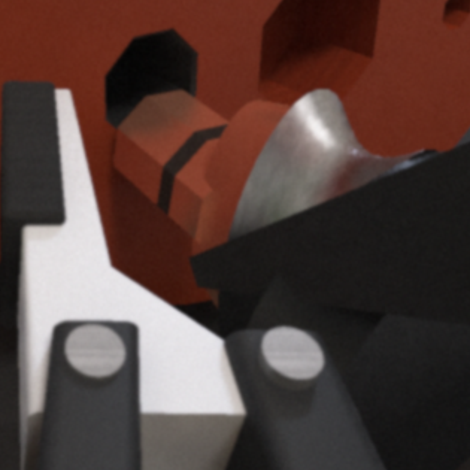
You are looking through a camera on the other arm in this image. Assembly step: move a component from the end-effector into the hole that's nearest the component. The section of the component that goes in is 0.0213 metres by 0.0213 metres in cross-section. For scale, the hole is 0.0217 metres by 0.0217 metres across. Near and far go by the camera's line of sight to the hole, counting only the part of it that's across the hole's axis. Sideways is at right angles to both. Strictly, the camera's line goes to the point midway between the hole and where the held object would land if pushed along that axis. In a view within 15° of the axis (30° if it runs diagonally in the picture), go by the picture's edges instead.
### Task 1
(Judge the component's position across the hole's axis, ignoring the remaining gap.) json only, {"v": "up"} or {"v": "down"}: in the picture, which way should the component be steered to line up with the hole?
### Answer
{"v": "up"}
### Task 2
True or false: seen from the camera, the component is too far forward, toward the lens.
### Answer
False
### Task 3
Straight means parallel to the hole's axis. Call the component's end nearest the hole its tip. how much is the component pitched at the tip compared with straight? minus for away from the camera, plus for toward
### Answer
+3.5°
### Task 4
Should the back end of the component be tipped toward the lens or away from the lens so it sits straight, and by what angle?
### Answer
Toward the lens, 3.5°
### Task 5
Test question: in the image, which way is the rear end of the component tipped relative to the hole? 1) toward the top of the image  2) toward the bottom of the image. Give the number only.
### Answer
2
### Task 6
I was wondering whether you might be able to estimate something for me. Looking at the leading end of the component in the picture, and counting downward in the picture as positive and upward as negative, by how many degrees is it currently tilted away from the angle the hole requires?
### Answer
-5.6°
